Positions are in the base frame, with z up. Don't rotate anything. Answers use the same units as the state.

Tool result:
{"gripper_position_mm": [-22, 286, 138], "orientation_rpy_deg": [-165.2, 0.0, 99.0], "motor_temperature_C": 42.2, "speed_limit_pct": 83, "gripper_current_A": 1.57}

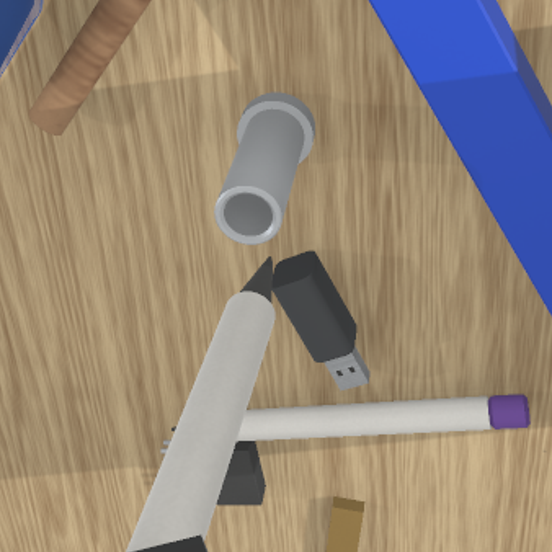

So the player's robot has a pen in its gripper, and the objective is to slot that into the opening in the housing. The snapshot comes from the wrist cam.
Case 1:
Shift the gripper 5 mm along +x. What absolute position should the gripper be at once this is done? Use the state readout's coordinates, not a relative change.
[-17, 286, 138]
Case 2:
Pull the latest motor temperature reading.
42.2 C
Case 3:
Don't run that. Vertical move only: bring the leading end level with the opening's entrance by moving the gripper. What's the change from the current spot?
[0, 0, -15]
